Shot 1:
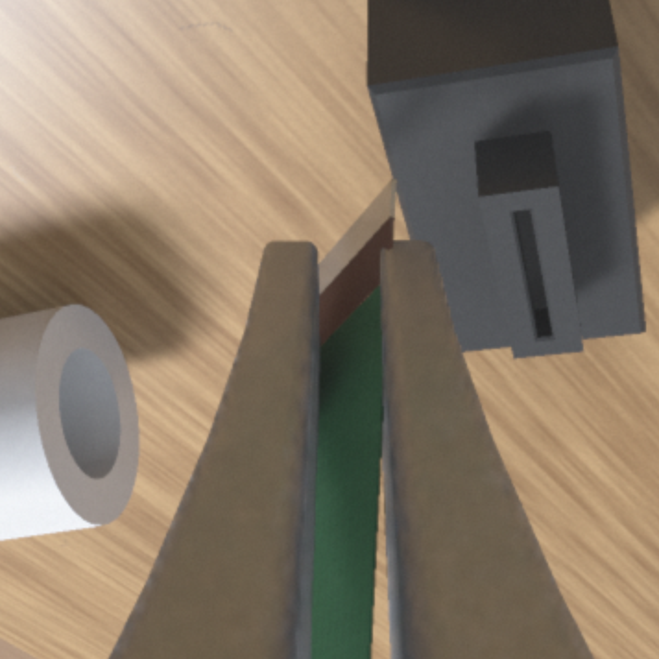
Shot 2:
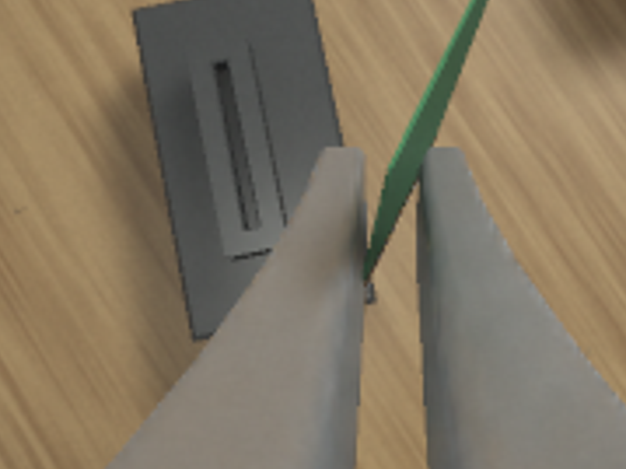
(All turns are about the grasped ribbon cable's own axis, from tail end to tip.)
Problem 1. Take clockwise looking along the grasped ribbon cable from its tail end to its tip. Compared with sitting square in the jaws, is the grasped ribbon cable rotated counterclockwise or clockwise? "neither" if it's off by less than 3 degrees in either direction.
clockwise
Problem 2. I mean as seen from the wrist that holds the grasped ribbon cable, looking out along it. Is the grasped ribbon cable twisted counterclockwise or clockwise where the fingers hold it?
clockwise
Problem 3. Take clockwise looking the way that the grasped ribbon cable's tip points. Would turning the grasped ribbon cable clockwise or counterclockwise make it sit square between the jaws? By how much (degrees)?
counterclockwise, 25 degrees
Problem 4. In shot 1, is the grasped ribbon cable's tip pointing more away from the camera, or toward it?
away
